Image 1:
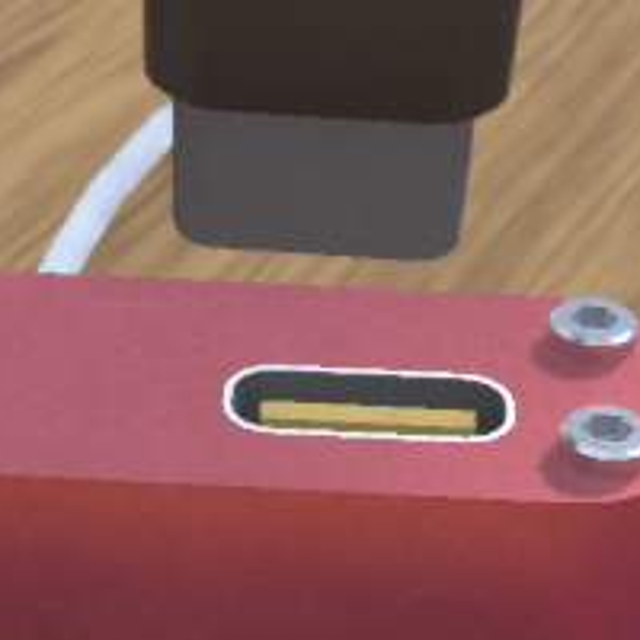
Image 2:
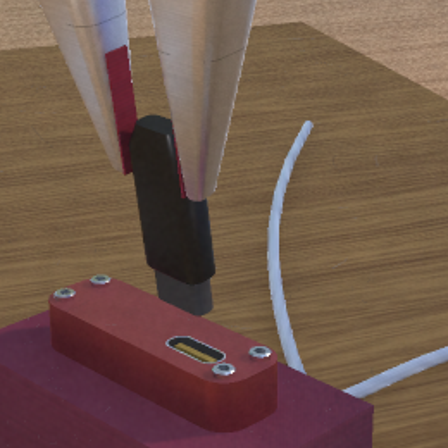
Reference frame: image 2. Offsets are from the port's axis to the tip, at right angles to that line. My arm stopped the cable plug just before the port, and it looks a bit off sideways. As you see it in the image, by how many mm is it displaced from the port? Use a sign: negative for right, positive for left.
+2.4 mm

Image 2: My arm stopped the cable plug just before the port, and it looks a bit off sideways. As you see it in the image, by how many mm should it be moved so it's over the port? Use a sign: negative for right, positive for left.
-2.4 mm

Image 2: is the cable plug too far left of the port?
yes

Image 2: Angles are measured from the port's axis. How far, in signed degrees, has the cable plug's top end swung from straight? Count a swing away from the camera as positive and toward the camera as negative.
-7°

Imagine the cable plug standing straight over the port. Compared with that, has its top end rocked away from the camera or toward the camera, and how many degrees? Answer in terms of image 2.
Toward the camera, 7 degrees.

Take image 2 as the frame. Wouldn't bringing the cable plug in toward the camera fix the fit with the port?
Yes

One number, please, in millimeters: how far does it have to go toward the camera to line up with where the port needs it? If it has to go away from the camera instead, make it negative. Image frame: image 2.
+2.9 mm

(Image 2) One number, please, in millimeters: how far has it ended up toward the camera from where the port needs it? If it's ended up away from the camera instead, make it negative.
-2.9 mm

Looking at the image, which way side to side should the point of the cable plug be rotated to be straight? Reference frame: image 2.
Left

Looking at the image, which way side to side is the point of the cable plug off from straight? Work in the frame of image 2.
Right
